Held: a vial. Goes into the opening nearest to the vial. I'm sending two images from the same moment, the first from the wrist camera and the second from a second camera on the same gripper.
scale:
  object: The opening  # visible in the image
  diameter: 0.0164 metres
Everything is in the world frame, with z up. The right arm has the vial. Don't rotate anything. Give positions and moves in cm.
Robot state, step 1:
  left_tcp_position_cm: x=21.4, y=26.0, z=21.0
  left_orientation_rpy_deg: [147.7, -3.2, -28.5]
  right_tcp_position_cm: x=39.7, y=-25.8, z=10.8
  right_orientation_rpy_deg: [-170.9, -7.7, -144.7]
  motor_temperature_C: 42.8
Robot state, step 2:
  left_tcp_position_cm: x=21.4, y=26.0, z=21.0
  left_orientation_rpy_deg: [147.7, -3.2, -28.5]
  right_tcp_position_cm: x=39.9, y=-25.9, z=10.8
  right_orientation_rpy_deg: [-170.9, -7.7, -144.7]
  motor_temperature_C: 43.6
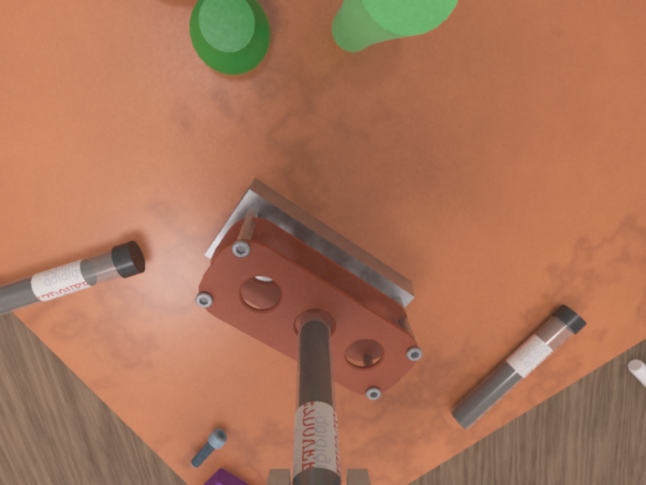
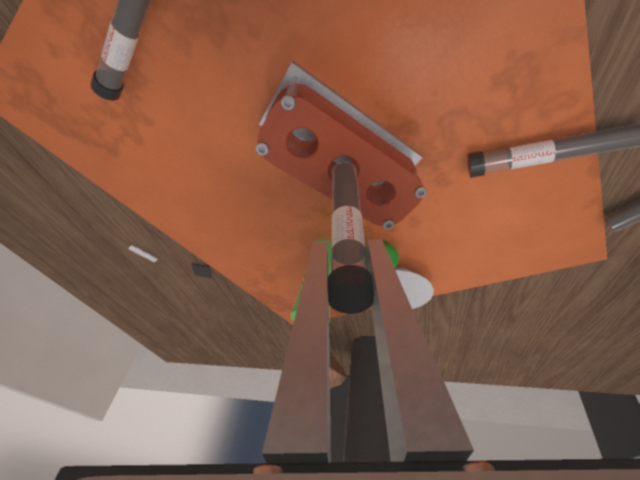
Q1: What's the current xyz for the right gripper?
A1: x=39.9, y=-25.9, z=10.8
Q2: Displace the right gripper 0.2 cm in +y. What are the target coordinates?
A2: x=39.9, y=-25.7, z=10.8
